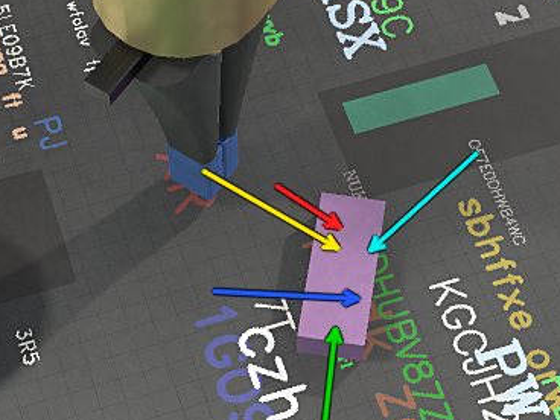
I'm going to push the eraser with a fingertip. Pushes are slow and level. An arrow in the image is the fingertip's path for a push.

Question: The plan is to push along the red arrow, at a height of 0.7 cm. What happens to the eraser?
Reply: It slides, and turns clockwise by about 25° (seen from above).
